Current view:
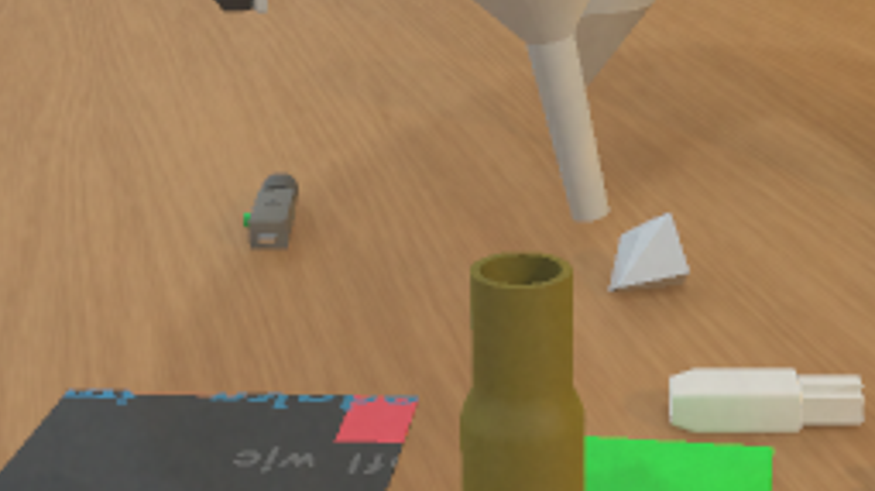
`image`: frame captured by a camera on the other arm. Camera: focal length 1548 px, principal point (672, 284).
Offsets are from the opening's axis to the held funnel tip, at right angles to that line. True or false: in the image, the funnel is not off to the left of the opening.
True
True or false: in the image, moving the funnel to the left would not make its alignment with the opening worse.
True
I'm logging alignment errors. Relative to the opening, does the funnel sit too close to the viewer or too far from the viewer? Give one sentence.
It sits too close to the viewer.
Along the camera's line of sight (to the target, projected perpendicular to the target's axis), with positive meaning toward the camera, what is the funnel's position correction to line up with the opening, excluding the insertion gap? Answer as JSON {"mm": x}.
{"mm": -25}
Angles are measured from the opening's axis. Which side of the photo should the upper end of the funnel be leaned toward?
The right.
